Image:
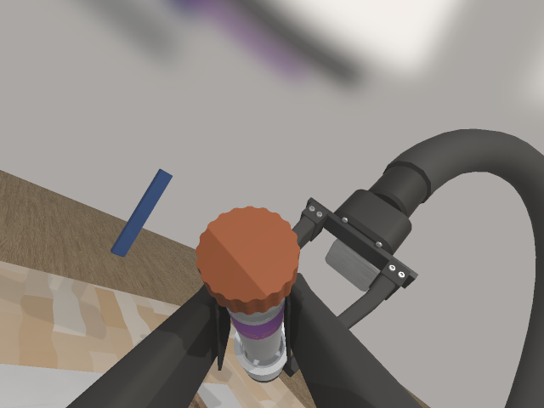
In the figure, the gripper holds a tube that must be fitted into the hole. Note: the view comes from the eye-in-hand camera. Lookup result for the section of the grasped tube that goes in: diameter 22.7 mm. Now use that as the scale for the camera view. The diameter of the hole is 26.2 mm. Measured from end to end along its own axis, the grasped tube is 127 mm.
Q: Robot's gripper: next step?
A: It's lined up and straight, so push it straight in.
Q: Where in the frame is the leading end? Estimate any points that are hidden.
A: (262, 340)
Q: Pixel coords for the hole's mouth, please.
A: (262, 342)
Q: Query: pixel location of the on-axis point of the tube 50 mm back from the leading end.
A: (258, 320)
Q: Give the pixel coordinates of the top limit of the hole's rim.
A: (262, 321)
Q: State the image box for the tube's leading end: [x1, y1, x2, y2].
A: [245, 322, 278, 358]
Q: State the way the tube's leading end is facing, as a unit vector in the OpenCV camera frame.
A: [0.00, 0.56, 0.83]
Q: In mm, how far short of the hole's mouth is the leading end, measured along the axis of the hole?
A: Hard to tell from nearly end-on: roughly 6 to 29 mm. A look from the side would help.
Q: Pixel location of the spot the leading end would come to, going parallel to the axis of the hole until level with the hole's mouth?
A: (262, 342)
